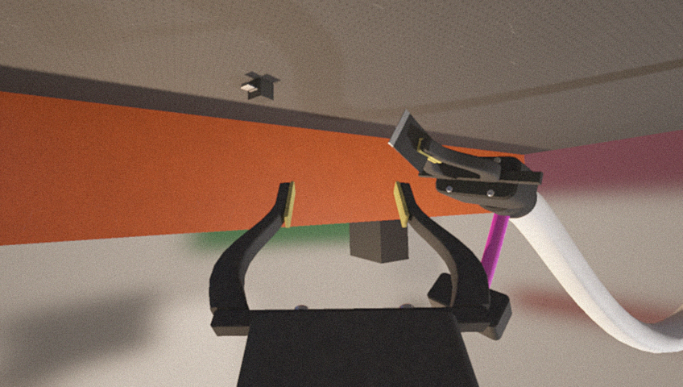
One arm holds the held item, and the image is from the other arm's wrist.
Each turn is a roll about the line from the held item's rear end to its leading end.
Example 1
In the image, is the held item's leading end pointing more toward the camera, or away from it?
toward

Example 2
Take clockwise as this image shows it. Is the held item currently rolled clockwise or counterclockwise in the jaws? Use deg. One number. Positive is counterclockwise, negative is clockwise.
-3
